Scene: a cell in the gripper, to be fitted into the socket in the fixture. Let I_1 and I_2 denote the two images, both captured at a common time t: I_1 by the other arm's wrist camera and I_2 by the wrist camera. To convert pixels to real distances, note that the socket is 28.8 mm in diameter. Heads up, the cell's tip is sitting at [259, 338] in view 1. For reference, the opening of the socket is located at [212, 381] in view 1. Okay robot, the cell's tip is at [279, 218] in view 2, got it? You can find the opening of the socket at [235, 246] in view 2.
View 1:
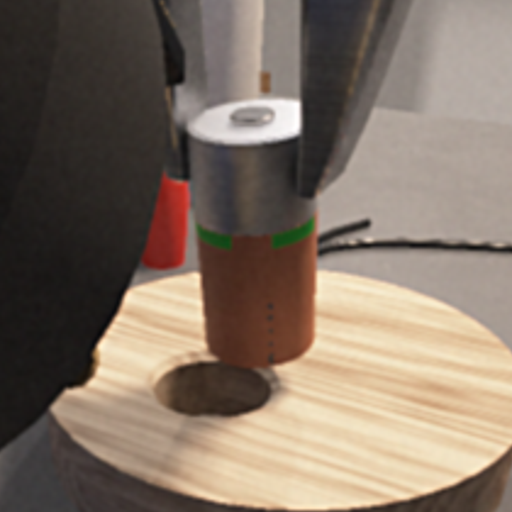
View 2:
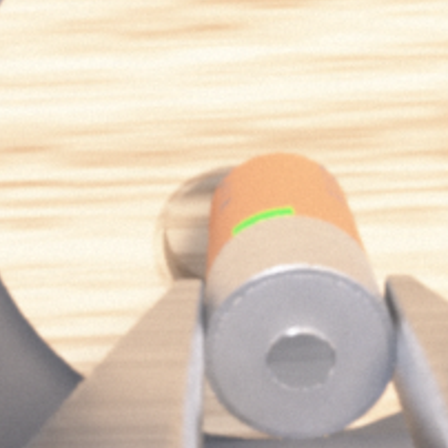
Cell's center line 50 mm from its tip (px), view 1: [252, 119]
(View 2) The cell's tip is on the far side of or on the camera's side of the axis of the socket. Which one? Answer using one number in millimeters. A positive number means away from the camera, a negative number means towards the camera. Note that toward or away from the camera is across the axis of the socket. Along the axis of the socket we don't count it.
-6.4
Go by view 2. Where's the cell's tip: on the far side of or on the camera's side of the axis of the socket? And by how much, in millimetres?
Camera's side, 6.4 mm
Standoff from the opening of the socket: 10.2 mm
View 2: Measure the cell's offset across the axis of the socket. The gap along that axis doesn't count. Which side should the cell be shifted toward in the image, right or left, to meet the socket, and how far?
Left, 9.4 mm
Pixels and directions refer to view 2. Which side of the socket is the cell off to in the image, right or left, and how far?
Right, 9.4 mm
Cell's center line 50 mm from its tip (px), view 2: [300, 356]
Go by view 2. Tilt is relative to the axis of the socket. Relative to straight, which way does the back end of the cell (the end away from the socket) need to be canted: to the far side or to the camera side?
Camera side
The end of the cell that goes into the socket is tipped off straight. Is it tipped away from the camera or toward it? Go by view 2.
toward
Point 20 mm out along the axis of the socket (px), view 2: [239, 279]
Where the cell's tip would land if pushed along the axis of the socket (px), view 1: [257, 376]
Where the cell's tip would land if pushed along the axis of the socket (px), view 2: [274, 204]
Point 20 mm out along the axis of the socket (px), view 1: [214, 305]
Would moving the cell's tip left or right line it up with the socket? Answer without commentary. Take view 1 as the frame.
Left
